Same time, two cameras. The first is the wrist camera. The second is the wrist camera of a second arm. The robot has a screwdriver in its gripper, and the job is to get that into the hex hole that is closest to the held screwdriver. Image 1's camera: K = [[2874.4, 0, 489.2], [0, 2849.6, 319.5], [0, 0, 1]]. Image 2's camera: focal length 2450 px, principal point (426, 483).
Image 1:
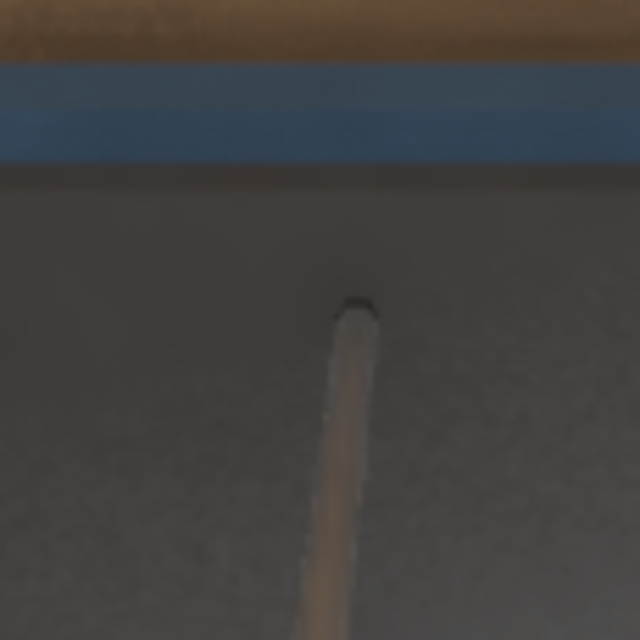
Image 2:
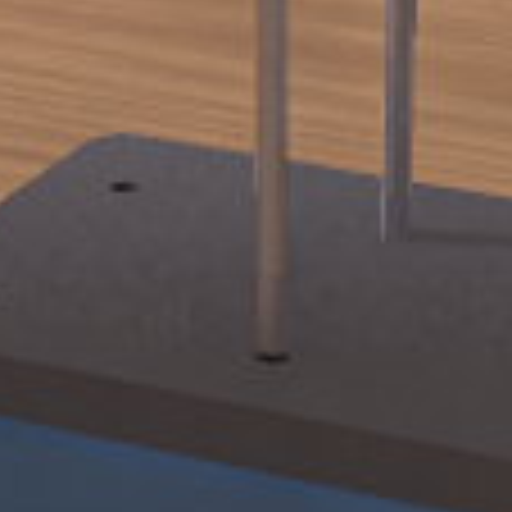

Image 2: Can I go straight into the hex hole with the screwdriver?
Yes. It's lined up and straight, so push it straight in.

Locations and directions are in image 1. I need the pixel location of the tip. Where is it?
(357, 322)

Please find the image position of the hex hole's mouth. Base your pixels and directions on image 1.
(358, 319)

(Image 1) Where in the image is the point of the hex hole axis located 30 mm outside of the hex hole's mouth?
(341, 457)

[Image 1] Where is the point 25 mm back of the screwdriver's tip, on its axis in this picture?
(344, 434)

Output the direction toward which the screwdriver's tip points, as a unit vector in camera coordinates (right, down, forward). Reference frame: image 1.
[0.00, -0.36, 0.93]

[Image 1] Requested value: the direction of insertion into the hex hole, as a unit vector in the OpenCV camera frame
[0.00, -0.36, 0.93]

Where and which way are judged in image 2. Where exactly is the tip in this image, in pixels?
(272, 350)

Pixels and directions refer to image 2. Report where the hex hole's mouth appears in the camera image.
(272, 355)

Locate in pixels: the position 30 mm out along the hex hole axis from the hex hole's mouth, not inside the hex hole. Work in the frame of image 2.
(271, 98)

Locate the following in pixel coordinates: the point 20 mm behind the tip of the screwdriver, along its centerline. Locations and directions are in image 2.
(271, 182)

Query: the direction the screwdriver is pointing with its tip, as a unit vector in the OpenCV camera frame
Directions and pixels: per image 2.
[-0.02, 0.88, 0.48]

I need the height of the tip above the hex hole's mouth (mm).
1

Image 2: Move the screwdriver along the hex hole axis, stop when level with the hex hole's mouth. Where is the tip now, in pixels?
(272, 355)

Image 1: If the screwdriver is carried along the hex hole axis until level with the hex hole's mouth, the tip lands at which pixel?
(358, 319)

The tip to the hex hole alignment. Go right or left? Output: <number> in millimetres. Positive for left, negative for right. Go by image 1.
0
